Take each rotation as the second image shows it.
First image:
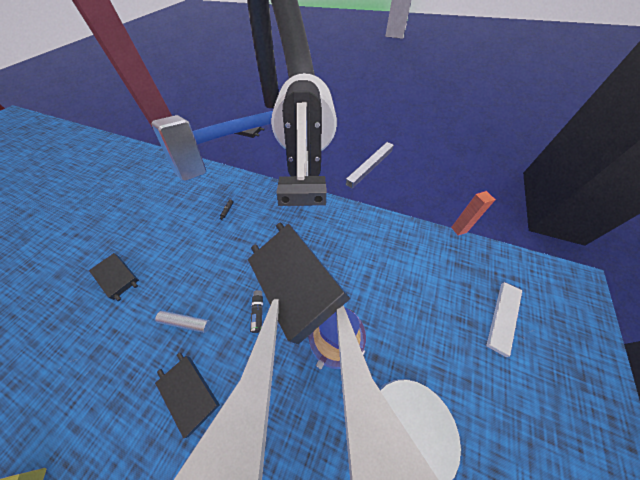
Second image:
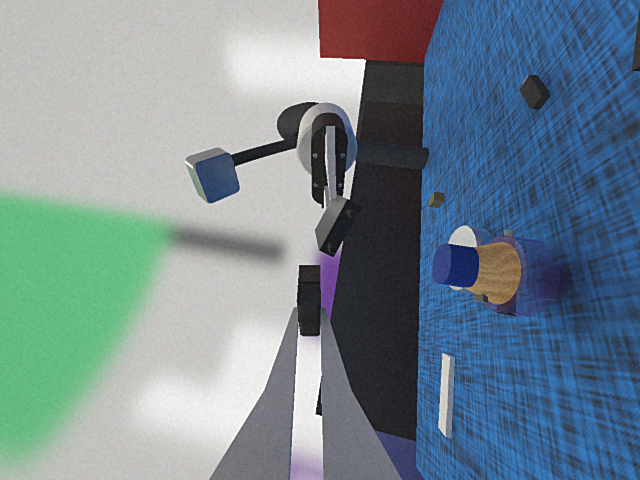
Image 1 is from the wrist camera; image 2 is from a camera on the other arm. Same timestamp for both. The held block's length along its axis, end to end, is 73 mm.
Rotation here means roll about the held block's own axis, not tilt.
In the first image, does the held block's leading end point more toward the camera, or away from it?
away

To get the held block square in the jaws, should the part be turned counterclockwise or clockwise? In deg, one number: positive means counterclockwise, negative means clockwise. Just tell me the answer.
29.4
